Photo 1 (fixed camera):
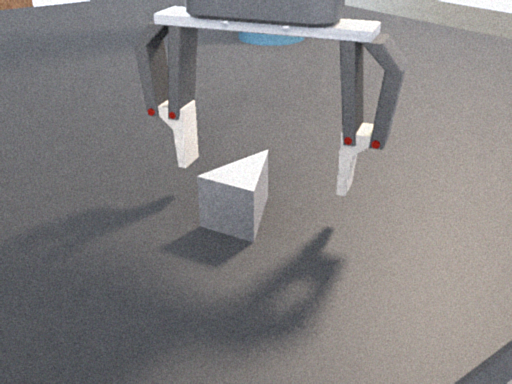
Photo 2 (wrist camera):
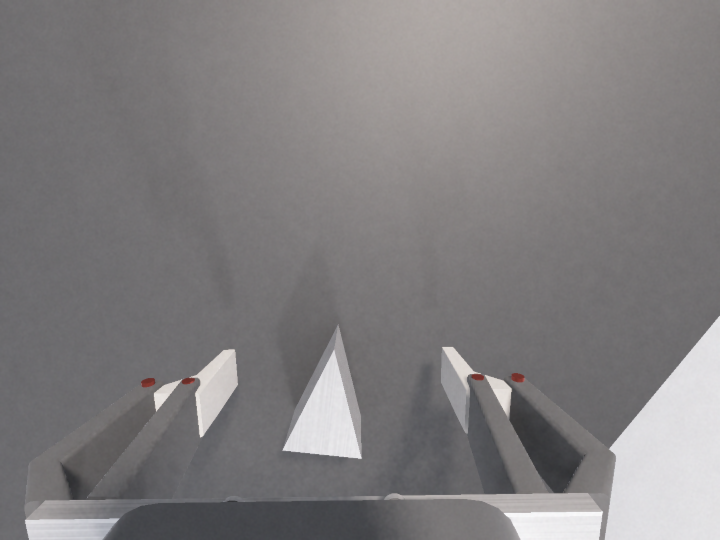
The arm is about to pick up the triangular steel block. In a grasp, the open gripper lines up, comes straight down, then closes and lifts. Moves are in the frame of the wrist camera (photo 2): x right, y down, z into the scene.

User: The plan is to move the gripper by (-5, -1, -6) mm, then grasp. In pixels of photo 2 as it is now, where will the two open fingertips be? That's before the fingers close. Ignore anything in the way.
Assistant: (220, 369) and (433, 366)

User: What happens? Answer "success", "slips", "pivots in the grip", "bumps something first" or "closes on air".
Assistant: success

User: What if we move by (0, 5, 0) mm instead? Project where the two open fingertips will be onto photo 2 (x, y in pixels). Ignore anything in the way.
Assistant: (236, 378) and (441, 376)
